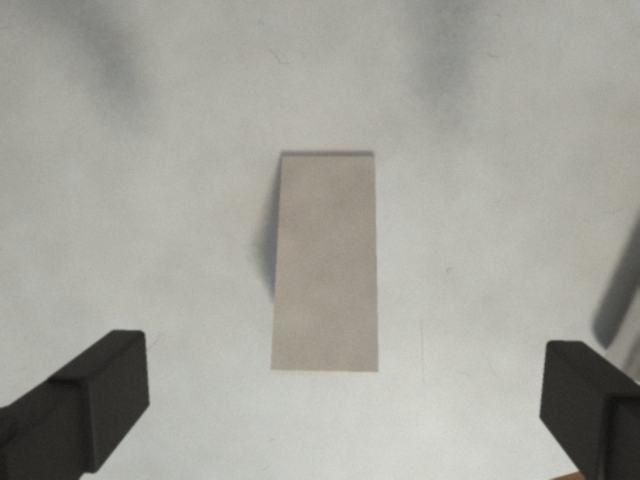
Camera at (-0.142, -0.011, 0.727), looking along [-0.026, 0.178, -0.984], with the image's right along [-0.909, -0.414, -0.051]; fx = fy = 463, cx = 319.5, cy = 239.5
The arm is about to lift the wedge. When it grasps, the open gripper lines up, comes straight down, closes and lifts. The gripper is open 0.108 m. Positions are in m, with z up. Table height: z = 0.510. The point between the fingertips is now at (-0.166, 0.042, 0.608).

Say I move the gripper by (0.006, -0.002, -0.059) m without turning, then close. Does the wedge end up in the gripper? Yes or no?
No

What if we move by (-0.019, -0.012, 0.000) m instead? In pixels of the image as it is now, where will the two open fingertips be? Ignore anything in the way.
(225, 362) and (627, 372)

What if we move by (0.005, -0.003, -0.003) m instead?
(140, 348) and (526, 358)
